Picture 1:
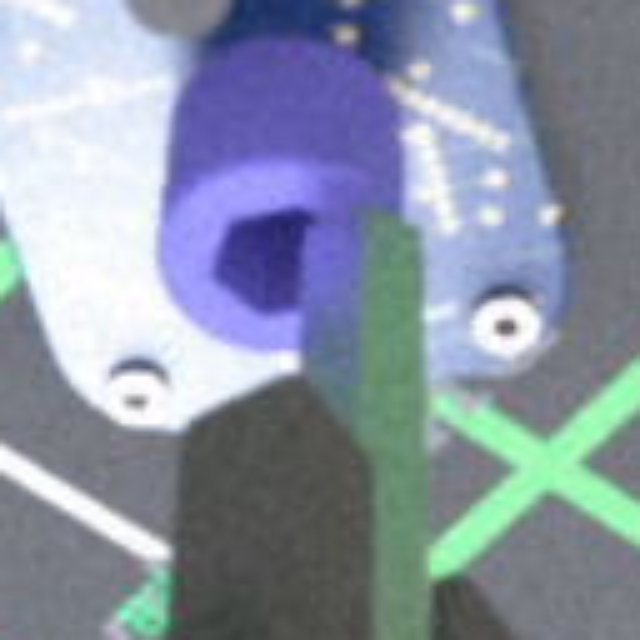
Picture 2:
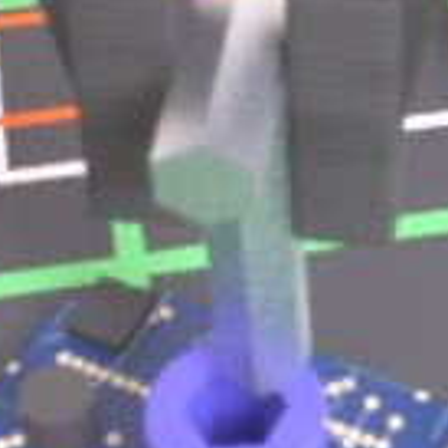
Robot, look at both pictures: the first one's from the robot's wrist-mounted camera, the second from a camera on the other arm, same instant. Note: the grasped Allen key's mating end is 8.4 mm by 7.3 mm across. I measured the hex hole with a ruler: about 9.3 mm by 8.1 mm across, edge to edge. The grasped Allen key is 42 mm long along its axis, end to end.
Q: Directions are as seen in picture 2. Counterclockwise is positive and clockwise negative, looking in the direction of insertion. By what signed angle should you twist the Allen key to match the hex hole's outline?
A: -18°
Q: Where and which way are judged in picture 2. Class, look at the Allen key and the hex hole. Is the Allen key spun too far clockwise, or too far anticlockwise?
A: anticlockwise
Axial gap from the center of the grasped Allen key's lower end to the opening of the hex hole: 0.3 mm
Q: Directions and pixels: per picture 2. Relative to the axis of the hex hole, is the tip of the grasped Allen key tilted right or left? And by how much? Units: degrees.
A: Right, 2°
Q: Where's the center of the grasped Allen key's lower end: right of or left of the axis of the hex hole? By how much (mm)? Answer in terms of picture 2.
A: Right, 2.9 mm
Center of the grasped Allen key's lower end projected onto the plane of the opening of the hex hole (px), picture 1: [365, 247]
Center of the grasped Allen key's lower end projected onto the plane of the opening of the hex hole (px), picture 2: [266, 363]
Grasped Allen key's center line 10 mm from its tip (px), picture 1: [362, 380]
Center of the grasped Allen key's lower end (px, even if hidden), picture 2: [266, 361]
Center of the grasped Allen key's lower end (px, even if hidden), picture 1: [365, 250]
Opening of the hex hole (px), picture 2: [235, 408]
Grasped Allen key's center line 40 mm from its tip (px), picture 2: [235, 33]
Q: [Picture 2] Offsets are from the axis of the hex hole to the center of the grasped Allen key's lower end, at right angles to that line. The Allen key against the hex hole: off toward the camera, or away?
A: away
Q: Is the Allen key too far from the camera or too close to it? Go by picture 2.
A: Too far from the camera, by 4.5 mm.
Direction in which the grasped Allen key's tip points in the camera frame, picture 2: [-0.02, 0.69, 0.72]
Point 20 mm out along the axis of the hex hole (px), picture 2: [225, 259]
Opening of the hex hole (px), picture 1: [280, 262]
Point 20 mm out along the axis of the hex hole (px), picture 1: [269, 549]
